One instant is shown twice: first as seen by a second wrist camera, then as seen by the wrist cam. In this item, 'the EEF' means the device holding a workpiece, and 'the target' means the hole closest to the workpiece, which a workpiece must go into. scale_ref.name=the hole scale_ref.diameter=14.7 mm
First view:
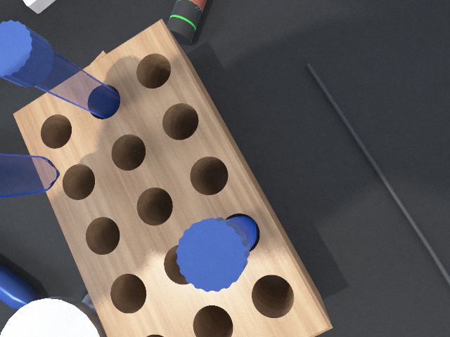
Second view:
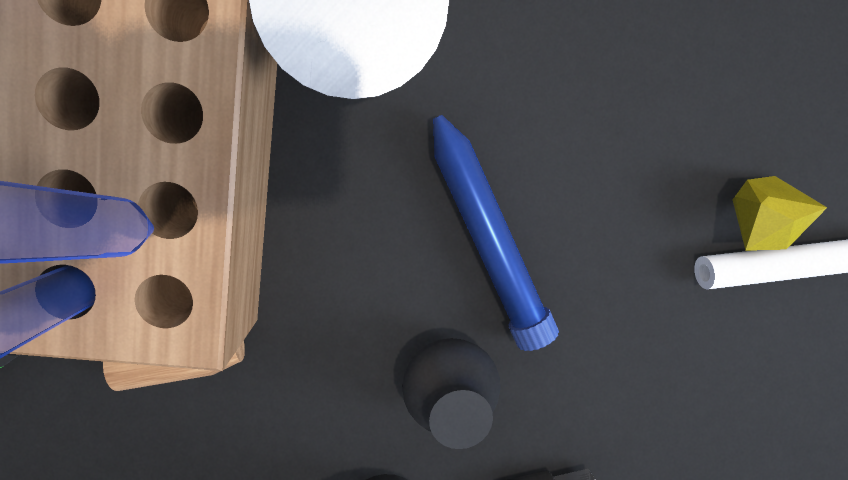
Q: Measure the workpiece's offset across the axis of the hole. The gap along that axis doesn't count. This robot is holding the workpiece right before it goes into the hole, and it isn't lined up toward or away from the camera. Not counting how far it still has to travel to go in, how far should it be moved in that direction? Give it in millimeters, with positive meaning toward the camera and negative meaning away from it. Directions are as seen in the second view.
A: +1.1 mm
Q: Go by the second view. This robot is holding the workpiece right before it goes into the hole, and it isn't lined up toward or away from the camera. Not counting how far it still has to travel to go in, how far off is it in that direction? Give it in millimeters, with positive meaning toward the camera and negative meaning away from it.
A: -1.1 mm
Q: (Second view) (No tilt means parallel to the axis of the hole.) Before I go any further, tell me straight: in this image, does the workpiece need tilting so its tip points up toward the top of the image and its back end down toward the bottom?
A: Yes
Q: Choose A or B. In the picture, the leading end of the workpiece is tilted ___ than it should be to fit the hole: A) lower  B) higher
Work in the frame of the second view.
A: A
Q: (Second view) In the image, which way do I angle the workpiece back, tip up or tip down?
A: Tip up
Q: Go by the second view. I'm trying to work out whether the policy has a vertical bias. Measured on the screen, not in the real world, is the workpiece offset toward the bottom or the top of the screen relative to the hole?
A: Bottom
